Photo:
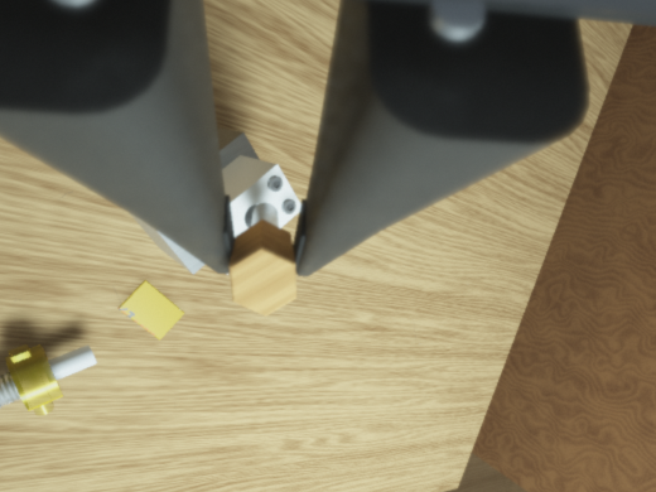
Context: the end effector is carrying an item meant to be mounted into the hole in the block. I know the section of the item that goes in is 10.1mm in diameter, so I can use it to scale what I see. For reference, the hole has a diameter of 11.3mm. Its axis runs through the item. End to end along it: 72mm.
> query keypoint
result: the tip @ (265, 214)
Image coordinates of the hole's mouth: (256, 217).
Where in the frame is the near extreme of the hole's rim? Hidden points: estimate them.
(245, 212)

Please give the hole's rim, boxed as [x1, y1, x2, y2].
[244, 203, 268, 231]

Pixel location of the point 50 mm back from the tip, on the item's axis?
(264, 255)

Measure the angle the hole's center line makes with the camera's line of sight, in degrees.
31°

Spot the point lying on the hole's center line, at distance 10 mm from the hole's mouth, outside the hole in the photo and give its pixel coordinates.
(268, 222)

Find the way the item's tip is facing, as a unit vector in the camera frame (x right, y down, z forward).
[-0.09, -0.38, 0.92]

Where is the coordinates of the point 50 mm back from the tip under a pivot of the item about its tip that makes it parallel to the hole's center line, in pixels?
(342, 246)

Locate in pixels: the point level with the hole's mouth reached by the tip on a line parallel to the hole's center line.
(256, 211)

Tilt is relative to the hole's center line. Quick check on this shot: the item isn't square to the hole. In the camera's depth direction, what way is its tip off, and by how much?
Away from the camera, 27°

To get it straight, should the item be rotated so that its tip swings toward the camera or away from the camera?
Toward the camera

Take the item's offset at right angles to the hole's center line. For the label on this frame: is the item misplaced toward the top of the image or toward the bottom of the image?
Top

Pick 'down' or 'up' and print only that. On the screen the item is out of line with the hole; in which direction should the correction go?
down

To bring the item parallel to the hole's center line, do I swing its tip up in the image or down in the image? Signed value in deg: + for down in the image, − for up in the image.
14

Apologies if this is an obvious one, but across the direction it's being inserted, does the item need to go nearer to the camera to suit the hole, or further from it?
further
